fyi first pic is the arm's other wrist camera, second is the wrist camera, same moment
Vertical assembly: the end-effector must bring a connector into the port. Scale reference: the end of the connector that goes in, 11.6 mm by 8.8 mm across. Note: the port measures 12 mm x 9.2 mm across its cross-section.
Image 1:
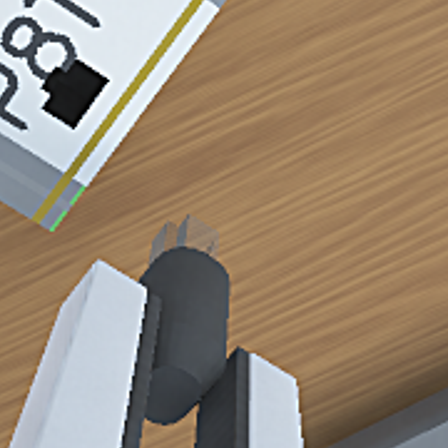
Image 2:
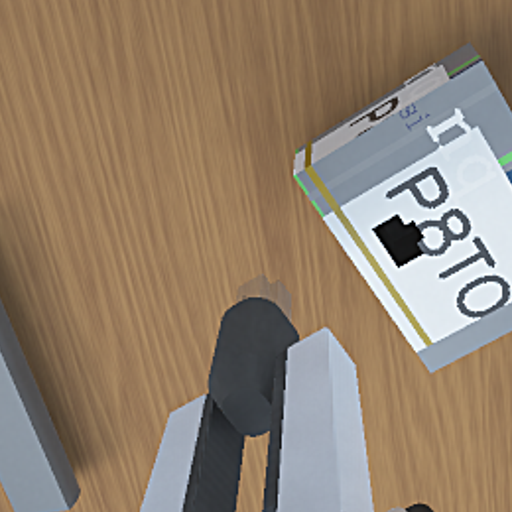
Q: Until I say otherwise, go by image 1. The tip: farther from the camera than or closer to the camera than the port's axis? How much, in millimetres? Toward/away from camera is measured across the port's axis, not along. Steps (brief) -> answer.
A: Image 1: tip at (186, 245), port at (75, 94)
Image 2: tip at (265, 298), port at (398, 241)
Let g be the gap along the axis, d the offset away from image 1's camera, and s the offset to the right in image 1
s ≈ 25.6 mm
In image 1 it looks 17.5 mm out along the axis: 0.41 g + 0.9 d - 0.14 s = 17.5
In image 2 it looks 7.6 mm out along the axis: 0.42 g - 0.67 d + 0.61 s = 7.6
Solving: g = 10.6 mm, d = 18.6 mm
=> farther, 18.6 mm
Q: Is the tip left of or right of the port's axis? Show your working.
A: Tip at (186, 245), port at (75, 94)
Gap along the axis ≈ 10.5 mm
Pushed straight in, it lands at (189, 217)
Its miss has a component of 140.7 px right
Scale that way ≈ 5.49 px/mm
Offset = 140.7 / 5.49 = 25.6 mm
=> right
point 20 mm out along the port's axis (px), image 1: (56, 141)
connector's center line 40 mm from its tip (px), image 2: (251, 401)
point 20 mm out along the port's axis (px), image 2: (404, 280)
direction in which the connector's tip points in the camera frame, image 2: [0.01, -0.43, 0.90]
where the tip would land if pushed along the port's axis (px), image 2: (268, 277)
